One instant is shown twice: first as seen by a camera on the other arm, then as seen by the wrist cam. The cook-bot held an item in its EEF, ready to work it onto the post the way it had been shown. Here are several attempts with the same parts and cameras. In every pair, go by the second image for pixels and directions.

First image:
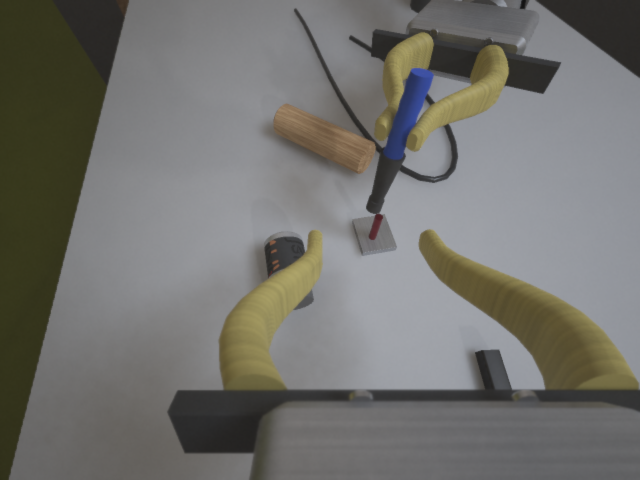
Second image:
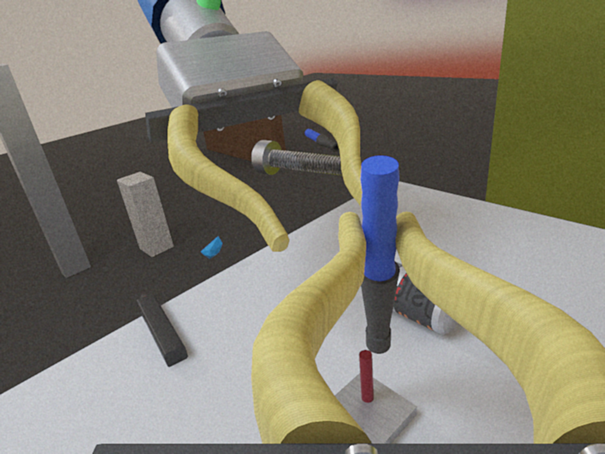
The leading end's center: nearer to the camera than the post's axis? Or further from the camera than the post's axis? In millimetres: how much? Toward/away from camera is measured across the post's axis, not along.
0.7 mm further

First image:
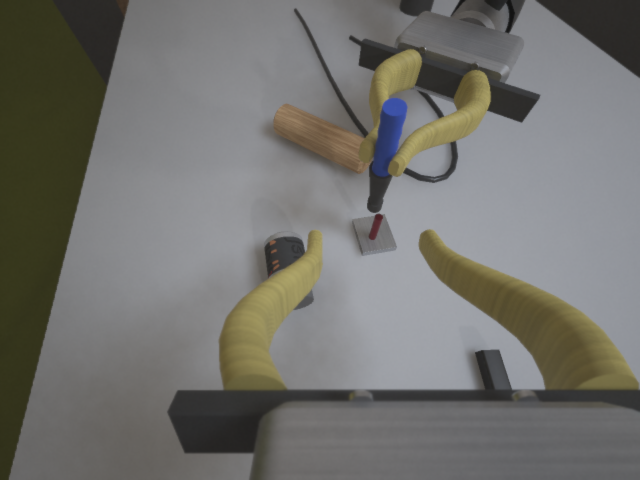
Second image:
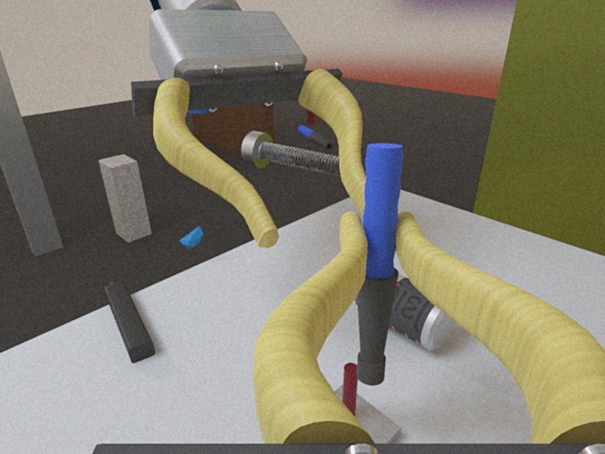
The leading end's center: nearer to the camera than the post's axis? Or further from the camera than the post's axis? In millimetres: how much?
4.2 mm nearer

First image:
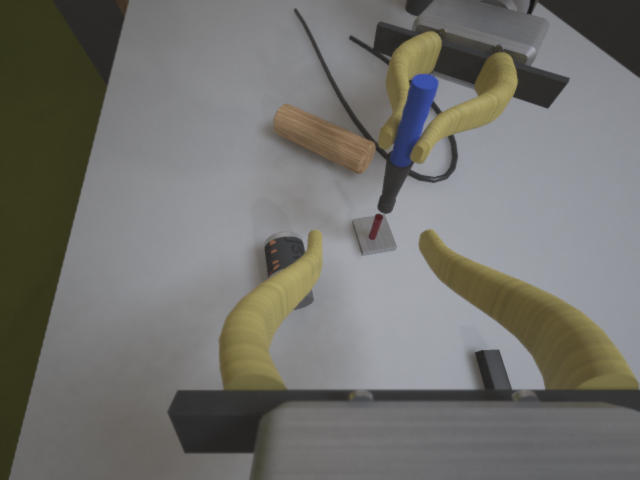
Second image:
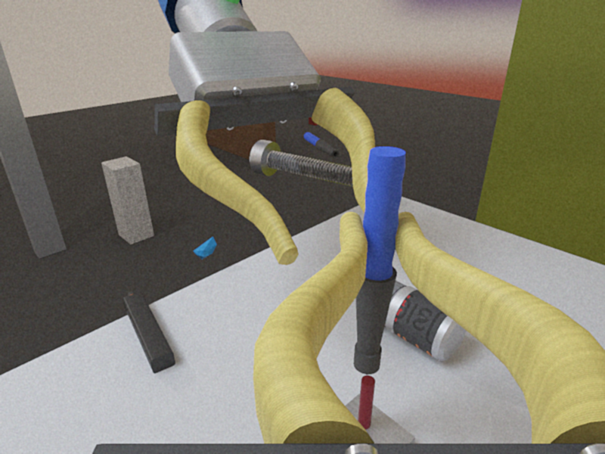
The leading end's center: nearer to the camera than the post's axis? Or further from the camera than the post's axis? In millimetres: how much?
1.7 mm nearer

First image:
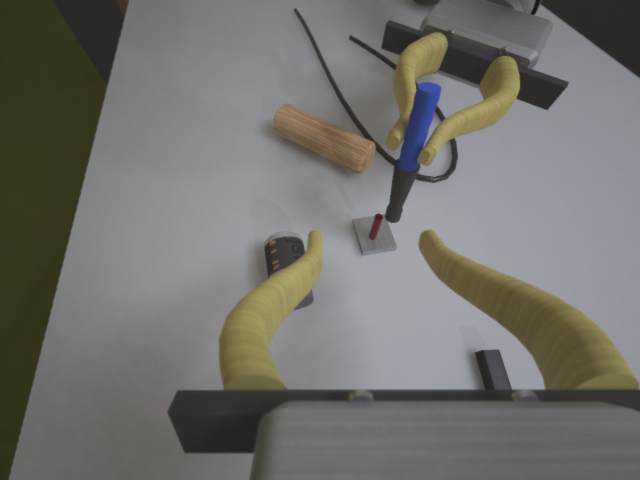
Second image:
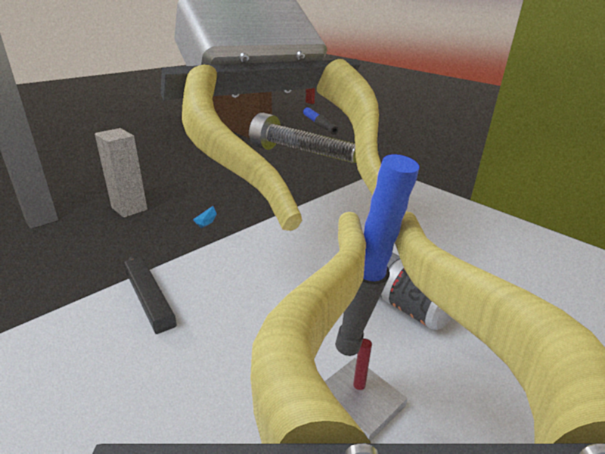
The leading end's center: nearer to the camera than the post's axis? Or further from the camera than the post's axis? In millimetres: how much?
4.9 mm nearer
